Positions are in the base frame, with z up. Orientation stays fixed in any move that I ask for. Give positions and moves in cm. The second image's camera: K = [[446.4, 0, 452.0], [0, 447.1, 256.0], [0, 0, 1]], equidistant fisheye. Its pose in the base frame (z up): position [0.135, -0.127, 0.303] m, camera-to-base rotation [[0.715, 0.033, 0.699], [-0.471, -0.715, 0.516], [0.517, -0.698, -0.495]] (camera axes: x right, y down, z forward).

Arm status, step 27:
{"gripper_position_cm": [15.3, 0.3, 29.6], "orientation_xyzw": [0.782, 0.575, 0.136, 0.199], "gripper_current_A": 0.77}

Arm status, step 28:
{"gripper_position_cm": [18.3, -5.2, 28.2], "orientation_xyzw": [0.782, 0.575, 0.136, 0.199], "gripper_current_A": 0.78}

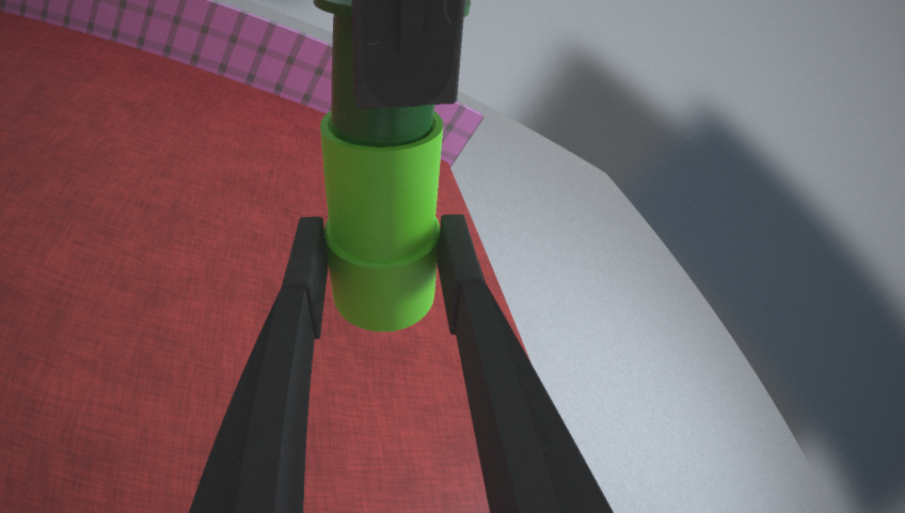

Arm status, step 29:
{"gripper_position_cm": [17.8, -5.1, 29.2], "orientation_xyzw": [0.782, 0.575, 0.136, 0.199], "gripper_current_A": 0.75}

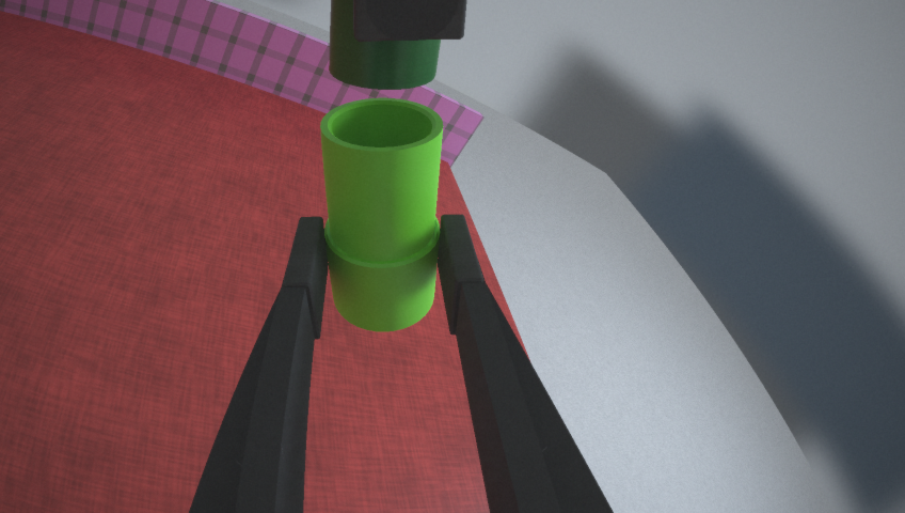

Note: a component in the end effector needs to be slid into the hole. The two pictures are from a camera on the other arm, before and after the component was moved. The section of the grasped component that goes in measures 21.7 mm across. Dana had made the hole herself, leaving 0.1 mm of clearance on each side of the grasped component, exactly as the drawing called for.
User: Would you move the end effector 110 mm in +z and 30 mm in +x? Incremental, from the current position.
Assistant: [3.0, 0.0, 11.0]
